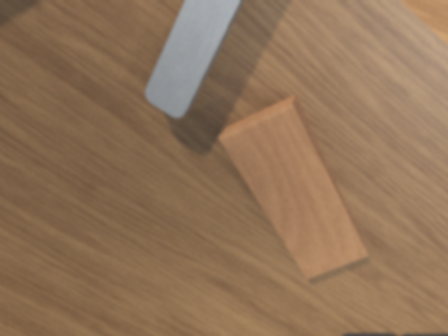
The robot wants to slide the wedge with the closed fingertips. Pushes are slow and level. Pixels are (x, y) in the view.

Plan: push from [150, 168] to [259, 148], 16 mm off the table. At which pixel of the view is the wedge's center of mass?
[291, 178]

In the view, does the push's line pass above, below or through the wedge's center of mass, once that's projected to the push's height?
Above it

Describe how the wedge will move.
It slides, and turns clockwise by about 25° (seen from above).
